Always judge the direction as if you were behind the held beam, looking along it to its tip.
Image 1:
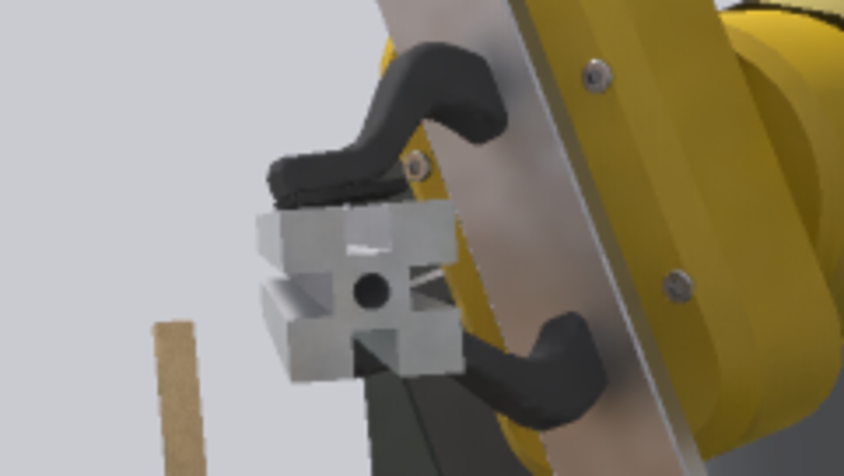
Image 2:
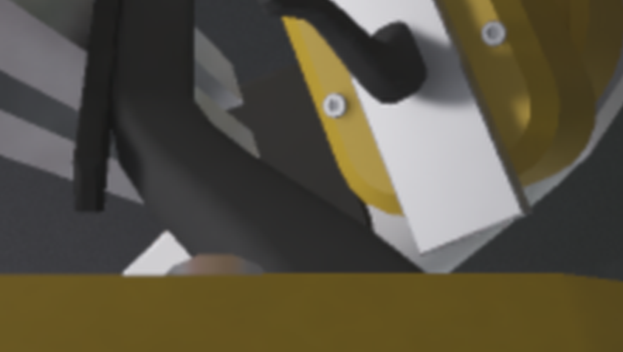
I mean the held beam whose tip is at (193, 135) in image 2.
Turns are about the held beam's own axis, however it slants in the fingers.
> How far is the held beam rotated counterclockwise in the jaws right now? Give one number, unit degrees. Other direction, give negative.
+16
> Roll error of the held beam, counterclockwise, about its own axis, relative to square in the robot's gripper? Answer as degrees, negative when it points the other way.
+16
